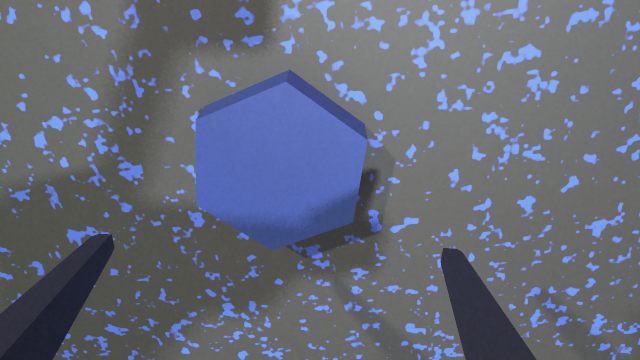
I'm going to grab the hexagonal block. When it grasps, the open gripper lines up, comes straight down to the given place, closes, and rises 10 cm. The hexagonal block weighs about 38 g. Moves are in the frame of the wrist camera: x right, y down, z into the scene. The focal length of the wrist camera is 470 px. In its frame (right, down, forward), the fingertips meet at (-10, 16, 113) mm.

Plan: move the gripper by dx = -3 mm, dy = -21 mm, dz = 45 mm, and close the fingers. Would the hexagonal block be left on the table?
Yes

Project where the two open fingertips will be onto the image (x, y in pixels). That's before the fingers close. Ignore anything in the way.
(163, 162) and (397, 172)

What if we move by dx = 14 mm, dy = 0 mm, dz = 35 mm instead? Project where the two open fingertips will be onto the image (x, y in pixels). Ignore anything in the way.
(207, 226) and (457, 236)

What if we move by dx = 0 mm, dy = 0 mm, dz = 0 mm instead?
(112, 241) and (441, 254)

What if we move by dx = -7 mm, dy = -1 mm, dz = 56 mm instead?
(163, 216) and (382, 225)

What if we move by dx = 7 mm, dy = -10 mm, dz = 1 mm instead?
(143, 198) and (470, 212)

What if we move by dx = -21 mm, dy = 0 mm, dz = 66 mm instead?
(134, 218) and (341, 227)

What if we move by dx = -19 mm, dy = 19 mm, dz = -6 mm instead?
(16, 329) and (364, 343)

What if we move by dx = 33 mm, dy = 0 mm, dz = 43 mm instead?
(269, 224) and (507, 234)
